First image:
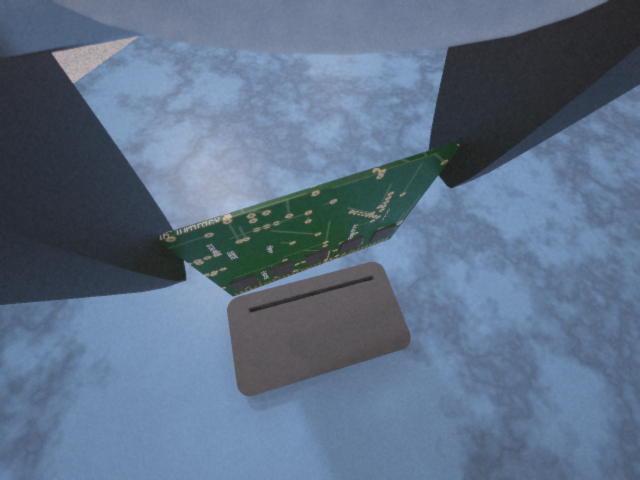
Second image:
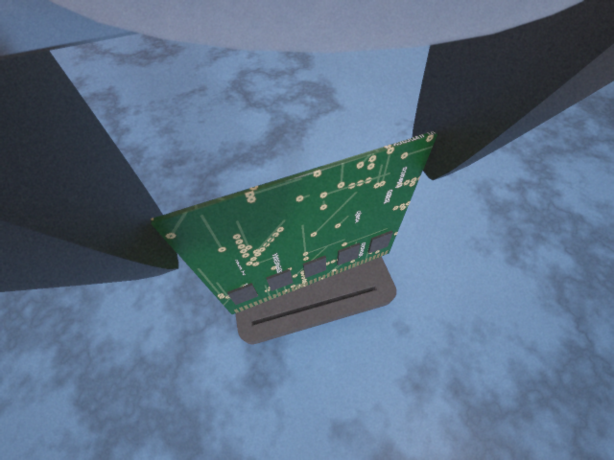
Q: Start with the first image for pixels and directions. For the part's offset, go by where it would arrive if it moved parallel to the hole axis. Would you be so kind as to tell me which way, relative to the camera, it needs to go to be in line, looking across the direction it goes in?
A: Toward the camera
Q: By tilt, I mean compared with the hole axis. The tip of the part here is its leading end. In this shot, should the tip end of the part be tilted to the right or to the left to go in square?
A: It should be tilted to the right.
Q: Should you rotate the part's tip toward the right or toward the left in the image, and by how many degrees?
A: Toward the right, 2°
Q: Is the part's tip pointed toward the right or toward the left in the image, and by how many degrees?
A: Toward the left, 2°
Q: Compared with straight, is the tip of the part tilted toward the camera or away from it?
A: The tip is tilted 4° away from the camera.
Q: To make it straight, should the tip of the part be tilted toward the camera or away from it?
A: The tip should be tilted 4° toward the camera.
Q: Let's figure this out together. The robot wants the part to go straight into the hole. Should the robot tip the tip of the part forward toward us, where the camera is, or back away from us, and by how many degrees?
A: Forward toward us, 4 degrees.
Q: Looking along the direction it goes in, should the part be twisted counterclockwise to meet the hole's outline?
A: No.
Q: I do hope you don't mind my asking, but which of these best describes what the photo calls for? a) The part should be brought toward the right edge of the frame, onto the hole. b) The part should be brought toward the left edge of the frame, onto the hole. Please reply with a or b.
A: b
